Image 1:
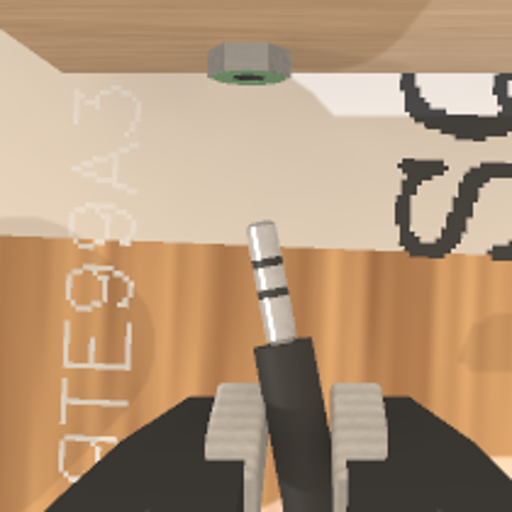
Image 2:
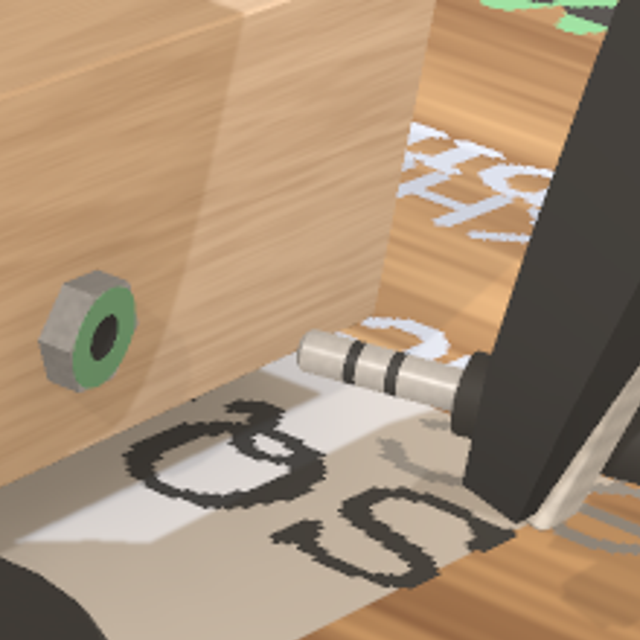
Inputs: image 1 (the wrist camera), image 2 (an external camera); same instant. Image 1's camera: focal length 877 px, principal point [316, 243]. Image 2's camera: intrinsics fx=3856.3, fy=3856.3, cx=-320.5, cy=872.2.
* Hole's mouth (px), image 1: [249, 77]
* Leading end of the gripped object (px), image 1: [259, 222]
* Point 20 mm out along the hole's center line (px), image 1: [249, 244]
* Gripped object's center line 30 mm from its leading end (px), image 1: [308, 482]
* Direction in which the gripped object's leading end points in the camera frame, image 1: [-0.19, -0.98, 0.03]
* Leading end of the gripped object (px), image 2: [302, 348]
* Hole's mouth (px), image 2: [104, 337]
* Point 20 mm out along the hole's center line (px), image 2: [307, 417]
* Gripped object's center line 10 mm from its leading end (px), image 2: [419, 380]
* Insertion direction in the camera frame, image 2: [-0.76, -0.39, 0.52]
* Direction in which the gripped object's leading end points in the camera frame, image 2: [-0.87, -0.30, 0.39]
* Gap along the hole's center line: 18 mm
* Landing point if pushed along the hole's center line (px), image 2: [123, 280]
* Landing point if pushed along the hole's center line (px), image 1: [259, 69]

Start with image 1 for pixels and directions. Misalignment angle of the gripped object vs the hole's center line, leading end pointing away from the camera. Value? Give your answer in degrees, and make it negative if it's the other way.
+2

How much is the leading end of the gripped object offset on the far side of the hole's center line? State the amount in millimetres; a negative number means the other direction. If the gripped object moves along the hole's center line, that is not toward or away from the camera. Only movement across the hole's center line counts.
-5

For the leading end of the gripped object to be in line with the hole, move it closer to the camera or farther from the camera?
Farther

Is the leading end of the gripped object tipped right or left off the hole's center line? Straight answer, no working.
Left

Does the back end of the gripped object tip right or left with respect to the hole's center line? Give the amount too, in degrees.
Right, 11°

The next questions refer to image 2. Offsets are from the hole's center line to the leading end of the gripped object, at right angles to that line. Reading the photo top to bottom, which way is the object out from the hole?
Toward the top

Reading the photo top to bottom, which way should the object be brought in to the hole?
Toward the bottom
